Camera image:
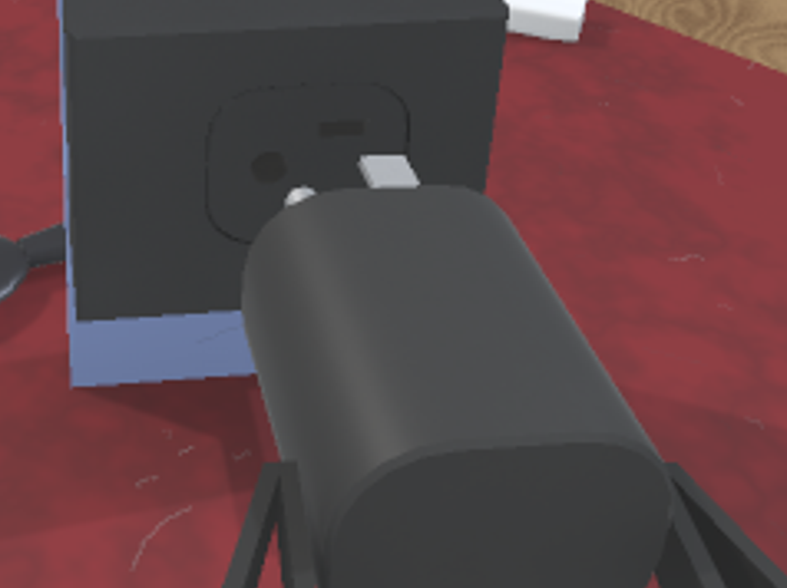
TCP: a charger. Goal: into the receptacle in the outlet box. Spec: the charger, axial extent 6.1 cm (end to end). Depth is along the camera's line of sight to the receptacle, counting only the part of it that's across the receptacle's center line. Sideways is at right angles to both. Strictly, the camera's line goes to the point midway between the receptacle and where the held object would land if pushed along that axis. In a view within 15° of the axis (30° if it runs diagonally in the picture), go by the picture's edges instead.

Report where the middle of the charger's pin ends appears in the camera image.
[341, 197]

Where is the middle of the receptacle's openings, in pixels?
[307, 165]

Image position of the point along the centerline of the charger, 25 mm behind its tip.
[393, 313]

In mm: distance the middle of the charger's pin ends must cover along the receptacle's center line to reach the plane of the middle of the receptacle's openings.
12 mm

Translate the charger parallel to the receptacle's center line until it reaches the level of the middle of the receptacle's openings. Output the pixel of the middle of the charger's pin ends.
[322, 150]

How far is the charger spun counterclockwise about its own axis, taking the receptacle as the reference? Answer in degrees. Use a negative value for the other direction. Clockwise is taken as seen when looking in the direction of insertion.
-2

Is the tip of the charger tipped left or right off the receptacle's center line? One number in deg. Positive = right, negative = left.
-1

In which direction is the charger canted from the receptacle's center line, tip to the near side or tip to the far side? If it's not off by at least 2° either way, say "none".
none

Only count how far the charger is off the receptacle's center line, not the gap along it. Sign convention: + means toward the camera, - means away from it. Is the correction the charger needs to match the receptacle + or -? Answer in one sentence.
The correction is -.

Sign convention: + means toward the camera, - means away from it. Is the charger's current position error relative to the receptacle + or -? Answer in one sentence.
The error is +.

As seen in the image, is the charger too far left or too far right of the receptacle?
Too far right

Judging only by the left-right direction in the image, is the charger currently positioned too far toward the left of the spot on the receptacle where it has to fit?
No
